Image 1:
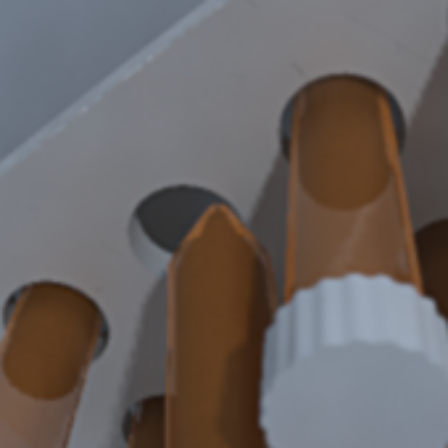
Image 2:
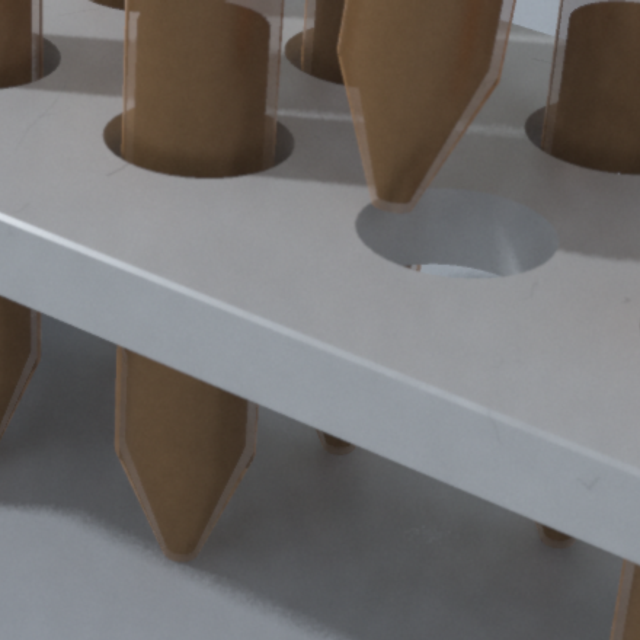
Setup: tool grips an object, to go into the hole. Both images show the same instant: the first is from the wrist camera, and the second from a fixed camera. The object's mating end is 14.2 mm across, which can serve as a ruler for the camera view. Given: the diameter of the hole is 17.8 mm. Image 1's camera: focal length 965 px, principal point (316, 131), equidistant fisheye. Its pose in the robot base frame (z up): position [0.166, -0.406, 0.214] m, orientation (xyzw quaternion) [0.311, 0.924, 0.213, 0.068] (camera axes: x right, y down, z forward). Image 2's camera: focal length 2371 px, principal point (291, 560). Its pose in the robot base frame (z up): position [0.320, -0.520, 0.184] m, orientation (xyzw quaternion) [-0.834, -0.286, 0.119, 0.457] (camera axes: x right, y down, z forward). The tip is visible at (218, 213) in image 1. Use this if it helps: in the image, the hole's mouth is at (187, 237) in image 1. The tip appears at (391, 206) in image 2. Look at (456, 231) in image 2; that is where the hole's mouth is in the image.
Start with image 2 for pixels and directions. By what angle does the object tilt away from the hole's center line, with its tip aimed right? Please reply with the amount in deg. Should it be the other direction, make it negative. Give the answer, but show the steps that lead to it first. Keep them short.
Tip at (391, 206)
10 mm back along its center line: (412, 96)
If it were straight, that would be at (401, 100)
The difference has a component of 10.4 px right
At about 11.66 px/mm, that's 10.4 / 11.66 = 0.9 mm
Its back end leans asin(0.9 / 10) = 5° that way, so its tip points left
So: -5
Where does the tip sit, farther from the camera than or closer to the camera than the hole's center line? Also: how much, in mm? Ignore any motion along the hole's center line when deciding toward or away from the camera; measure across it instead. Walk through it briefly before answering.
Image 2: tip at (391, 206), hole at (456, 231)
Image 1: tip at (218, 213), hole at (187, 237)
Let g be the gap along the axis, d the offset away from image 2's camera, and s the offset to the right in image 2
s ≈ -5.9 mm
In image 2 it looks 1.6 mm out along the axis: 0.9 g + 0.43 d + 0.01 s = 1.6
In image 1 it looks 3.7 mm across the axis (right is positive): 0.99 d - 0.15 s = 3.7
Solving: g = 0.5 mm, d = 2.8 mm
So: 2.8 mm farther
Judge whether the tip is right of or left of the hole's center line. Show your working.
Tip at (391, 206), hole at (456, 231)
Gap along the axis ≈ 0.4 mm
Pushed straight in, it lands at (391, 211)
Its miss has a component of 67.4 px left
Scale that way ≈ 11.45 px/mm
Offset = 67.4 / 11.45 = 5.9 mm
So: left
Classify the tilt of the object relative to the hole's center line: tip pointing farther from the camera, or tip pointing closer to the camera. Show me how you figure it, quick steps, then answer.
Tip at (391, 206)
10 mm back along its center line: (412, 96)
If it were straight, that would be at (401, 100)
The difference has a component of 6.5 px farther from the camera
At about 4.53 px/mm, that's 6.5 / 4.53 = 1.4 mm
Its back end leans asin(1.4 / 10) = 8° that way, so its tip points closer to the camera
So: closer
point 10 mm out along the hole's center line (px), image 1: (179, 275)
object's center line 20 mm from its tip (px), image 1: (222, 309)
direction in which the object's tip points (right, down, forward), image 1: [-0.11, -0.55, 0.83]
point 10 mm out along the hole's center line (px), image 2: (468, 124)
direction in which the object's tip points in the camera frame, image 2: [-0.16, 0.89, 0.43]
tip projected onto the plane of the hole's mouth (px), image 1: (218, 212)
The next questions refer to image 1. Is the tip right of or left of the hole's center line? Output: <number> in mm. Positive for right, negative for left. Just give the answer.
3.8
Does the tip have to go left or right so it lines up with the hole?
left
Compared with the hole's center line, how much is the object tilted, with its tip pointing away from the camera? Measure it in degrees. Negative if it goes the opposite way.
-6
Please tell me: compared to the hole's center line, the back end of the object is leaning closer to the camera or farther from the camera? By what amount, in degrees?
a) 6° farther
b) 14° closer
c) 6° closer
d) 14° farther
a
